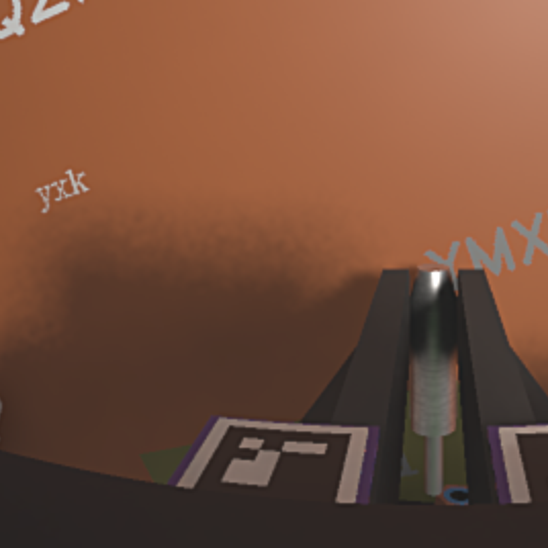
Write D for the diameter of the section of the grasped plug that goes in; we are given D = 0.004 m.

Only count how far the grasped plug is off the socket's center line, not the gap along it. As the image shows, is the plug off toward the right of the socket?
No

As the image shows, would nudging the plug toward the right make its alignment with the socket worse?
No

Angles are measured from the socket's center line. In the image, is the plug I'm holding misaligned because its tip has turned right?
Yes

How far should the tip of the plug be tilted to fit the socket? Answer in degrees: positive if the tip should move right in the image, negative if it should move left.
-6°

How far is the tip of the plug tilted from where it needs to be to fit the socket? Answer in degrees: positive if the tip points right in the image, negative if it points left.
+6°

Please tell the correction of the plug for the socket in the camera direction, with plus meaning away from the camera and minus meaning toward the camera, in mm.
+3.6 mm

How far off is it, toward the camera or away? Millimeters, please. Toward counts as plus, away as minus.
+3.6 mm
